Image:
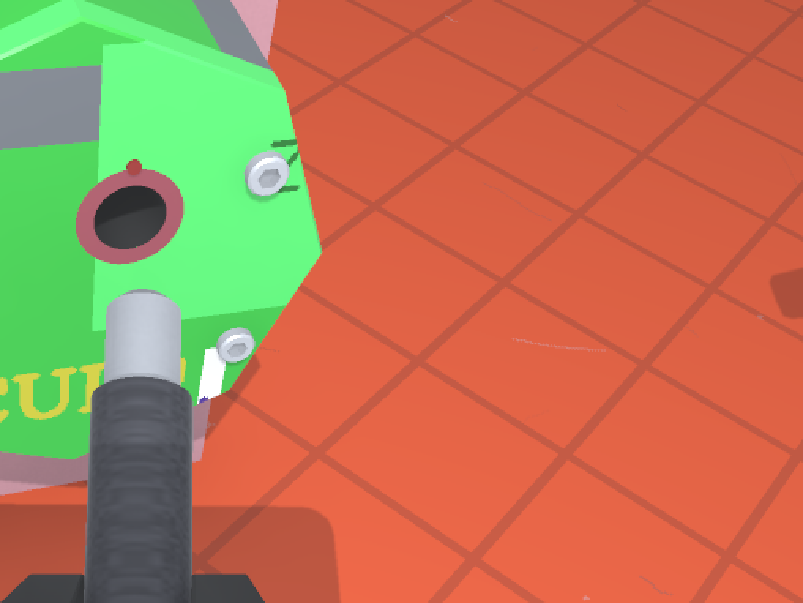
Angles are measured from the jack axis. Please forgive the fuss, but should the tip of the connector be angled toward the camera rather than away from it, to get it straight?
No
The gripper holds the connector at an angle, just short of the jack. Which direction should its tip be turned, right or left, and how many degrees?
Left, 21 degrees
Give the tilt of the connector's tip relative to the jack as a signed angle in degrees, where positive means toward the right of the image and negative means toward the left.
+21°
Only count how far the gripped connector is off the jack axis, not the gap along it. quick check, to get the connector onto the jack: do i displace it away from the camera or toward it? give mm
toward the camera, 2.4 mm
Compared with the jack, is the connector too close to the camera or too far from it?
Too far
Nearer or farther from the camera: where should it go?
nearer
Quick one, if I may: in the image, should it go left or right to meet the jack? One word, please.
right
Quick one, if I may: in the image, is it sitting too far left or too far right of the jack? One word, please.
left
